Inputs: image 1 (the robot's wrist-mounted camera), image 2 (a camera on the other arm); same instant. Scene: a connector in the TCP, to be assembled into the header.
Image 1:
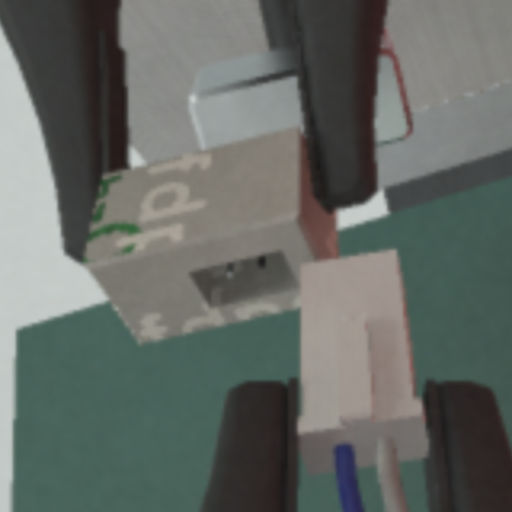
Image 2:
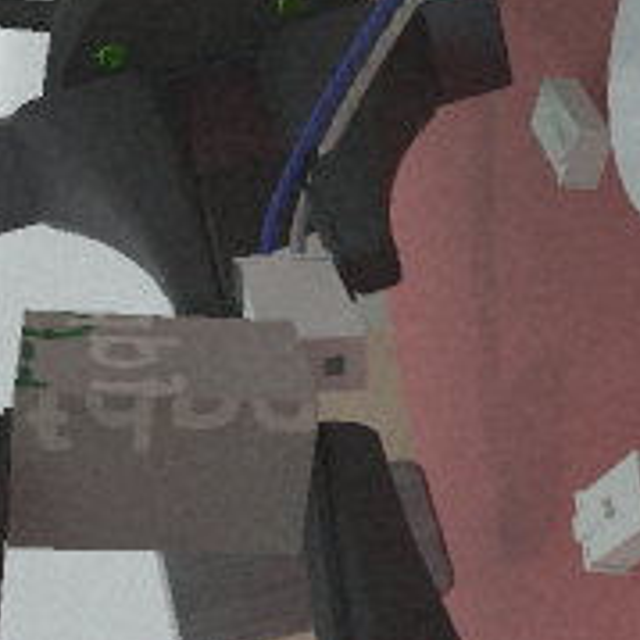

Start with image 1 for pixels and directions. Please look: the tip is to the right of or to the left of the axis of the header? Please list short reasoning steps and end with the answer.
Tip at [352, 274], header at [245, 280]
Gap along the axis ≈ 2.4 mm
Pushed straight in, it lands at [352, 259]
Its miss has a component of 106.9 px to the right
Scale that way ≈ 8.21 px/mm
Offset = 106.9 / 8.21 = 13.0 mm
Answer: Right

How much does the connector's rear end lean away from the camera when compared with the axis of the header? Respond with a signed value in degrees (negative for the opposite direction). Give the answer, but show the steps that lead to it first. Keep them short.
If it were straight, the connector would be seen about 49° from end-on
It's seen about 46° from end-on
Its rear end leans 49 - 46 = 3° nearer to the camera, so its tip points further from the camera
Answer: -3

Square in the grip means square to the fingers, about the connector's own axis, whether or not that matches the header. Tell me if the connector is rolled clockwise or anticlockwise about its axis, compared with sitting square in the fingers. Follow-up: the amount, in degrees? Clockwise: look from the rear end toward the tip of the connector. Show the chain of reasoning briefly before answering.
Across its tip, its midline runs from [306, 282] to [399, 267]
Square in the fingers, that would run from [305, 274] to [400, 275]
So it's rolled about 13° anticlockwise
Answer: 13 deg anticlockwise

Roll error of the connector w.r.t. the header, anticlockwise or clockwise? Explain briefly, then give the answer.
Across its tip, its midline runs from [306, 282] to [399, 267]
Matched to the header, that would run from [307, 286] to [398, 263]
So it's rolled about 7° clockwise
Answer: Clockwise

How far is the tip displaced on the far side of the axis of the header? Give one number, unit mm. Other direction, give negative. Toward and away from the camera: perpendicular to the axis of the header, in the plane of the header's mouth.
-3.7

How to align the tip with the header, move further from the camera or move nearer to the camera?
Further
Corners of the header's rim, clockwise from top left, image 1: [187, 272], [281, 250], [300, 287], [210, 308]
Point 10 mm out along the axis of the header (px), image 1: [241, 347]
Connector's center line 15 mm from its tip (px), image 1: [359, 375]
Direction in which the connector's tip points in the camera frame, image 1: [-0.07, -0.59, 0.81]
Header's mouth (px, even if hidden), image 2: [190, 381]
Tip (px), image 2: [314, 367]
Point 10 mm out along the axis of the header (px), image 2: [184, 334]
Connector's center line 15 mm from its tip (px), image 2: [294, 309]
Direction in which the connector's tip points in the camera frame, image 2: [0.06, 0.27, -0.96]
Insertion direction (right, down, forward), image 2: [0.08, 0.32, -0.94]
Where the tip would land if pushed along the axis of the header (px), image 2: [318, 379]
